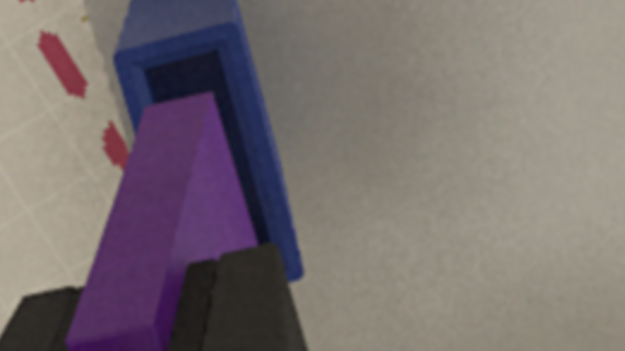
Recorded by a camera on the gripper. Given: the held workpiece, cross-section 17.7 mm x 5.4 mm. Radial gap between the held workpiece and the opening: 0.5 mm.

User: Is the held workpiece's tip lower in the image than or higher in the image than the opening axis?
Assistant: lower
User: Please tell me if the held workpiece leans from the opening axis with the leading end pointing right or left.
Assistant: right
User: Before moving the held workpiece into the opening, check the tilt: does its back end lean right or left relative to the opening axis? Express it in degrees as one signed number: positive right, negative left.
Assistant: -6
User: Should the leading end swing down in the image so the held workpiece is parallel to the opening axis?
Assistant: yes
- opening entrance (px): (210,168)
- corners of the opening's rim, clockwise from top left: (142,71), (218,51), (276,262), (203,281)
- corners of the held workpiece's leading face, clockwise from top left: (145,105), (212,90), (270,286), (207,300)
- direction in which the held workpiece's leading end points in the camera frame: [0.01, -0.48, 0.88]
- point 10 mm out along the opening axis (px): (211,195)
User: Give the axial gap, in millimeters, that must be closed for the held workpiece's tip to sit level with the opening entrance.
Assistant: Can't tell exactly when looking along the axis: about 0 to 13 mm. A side view would help.
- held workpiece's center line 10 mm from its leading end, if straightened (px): (210,228)
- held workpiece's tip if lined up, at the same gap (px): (211,185)
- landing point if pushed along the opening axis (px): (209,181)
